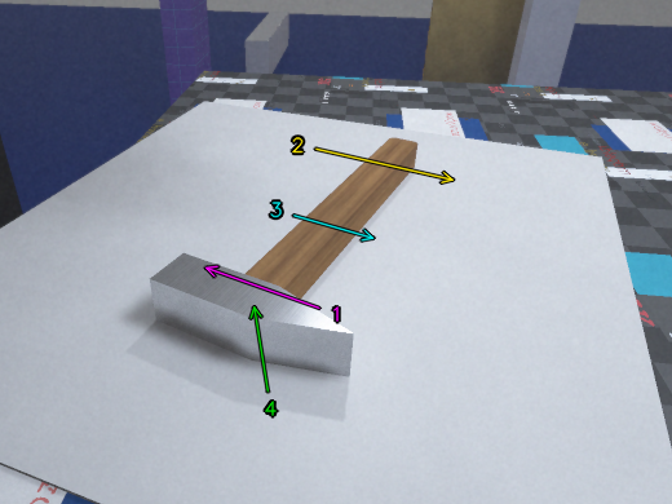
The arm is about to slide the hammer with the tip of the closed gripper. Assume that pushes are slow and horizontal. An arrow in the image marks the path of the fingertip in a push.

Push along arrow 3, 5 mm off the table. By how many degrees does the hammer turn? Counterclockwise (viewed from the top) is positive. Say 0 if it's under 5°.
-22
